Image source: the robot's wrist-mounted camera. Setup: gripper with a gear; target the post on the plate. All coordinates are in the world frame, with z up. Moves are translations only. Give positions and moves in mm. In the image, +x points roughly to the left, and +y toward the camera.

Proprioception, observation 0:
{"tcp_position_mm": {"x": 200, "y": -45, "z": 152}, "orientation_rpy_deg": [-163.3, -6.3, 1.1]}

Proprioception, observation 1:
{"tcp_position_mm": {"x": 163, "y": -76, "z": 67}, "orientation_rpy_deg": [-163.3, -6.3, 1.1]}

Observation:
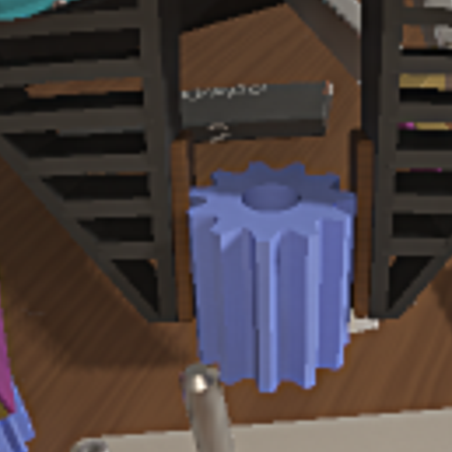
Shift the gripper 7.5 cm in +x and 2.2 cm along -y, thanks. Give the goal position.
{"x": 238, "y": -98, "z": 67}
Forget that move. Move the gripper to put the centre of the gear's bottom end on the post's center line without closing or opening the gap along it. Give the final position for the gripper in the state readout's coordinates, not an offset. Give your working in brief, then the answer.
Now at {"x": 163, "y": -76, "z": 67}
Move by {"x": 12, "y": -4, "z": 0}
x: 163 + 12 = 175
y: -76 - 4 = -80
z: 67 + 0 = 67
Final answer: {"x": 175, "y": -80, "z": 67}
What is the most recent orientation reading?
[-163.3, -6.3, 1.1]
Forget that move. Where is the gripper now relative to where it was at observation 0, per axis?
{"x": -37, "y": -31, "z": -85}
